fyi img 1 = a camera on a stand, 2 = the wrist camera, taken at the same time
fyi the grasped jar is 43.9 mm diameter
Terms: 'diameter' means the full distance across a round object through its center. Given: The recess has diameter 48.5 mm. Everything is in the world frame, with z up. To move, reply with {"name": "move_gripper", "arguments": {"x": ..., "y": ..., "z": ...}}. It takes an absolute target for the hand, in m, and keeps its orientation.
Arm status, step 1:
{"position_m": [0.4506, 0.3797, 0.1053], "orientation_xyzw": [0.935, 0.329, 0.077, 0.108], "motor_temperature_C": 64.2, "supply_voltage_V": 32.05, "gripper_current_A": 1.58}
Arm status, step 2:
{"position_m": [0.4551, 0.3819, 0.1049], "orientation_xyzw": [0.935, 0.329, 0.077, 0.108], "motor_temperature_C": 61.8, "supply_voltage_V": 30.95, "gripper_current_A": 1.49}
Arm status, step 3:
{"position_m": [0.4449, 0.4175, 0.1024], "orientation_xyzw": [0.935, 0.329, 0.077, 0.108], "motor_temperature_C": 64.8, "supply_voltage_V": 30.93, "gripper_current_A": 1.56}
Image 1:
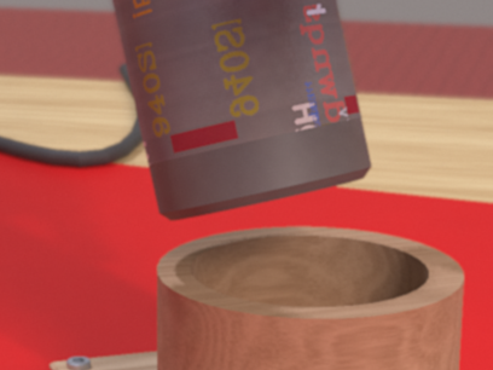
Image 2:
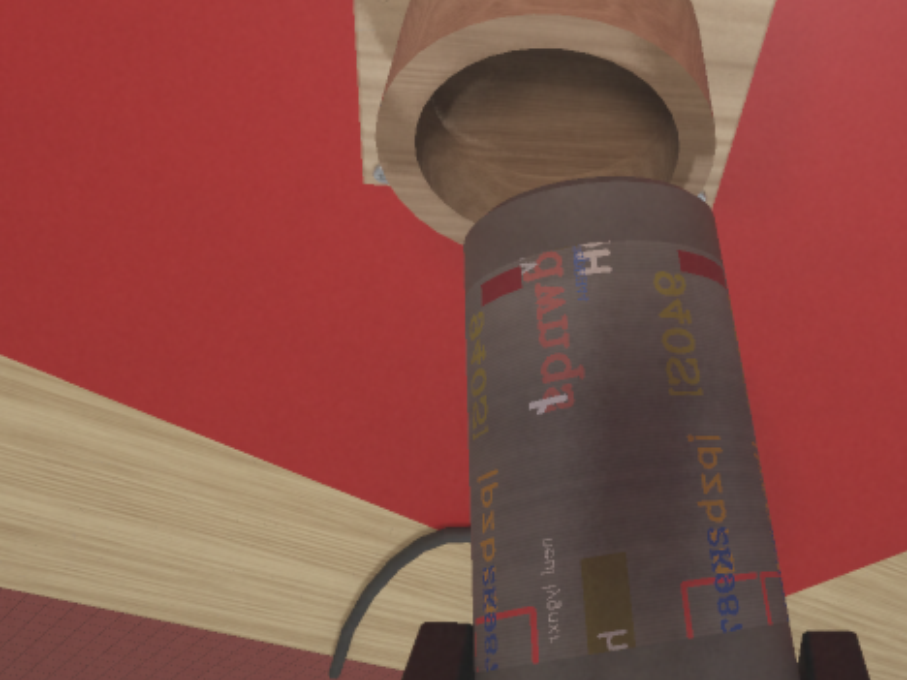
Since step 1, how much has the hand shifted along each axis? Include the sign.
[-0.0057, 0.0378, -0.0029]
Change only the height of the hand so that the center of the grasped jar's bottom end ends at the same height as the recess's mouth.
{"name": "move_gripper", "arguments": {"x": 0.4449, "y": 0.4175, "z": 0.0880}}
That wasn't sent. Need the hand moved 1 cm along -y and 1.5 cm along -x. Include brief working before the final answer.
Now at [0.4449, 0.4175, 0.1024]
Move by [-0.0150, -0.0100, 0.0000]
x: 0.4449 - 0.0150 = 0.4299
y: 0.4175 - 0.0100 = 0.4075
z: 0.1024 + 0.0000 = 0.1024
Final answer: {"name": "move_gripper", "arguments": {"x": 0.4299, "y": 0.4075, "z": 0.1024}}
